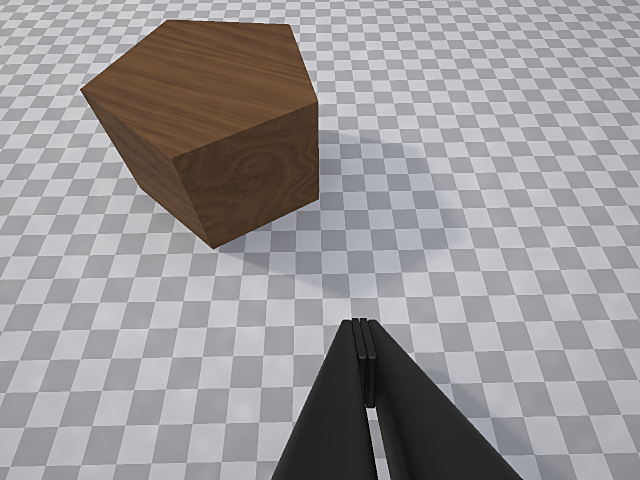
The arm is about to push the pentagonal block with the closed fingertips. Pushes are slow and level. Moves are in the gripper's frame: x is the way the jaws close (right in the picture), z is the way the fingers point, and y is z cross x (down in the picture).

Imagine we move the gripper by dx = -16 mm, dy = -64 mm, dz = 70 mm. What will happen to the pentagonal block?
It slides, and turns counterclockwise by about 45° (seen from above).

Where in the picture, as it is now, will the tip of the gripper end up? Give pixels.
[305, 110]

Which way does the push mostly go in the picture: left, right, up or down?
up

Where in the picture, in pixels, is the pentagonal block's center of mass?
[222, 129]

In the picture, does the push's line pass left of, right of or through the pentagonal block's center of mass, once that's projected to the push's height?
Right of it

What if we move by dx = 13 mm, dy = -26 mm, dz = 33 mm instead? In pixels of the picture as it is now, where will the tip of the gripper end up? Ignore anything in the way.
[390, 218]

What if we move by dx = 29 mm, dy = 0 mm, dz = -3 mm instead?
[472, 345]

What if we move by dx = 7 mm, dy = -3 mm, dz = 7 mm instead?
[380, 315]

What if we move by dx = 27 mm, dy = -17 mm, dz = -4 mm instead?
[472, 284]
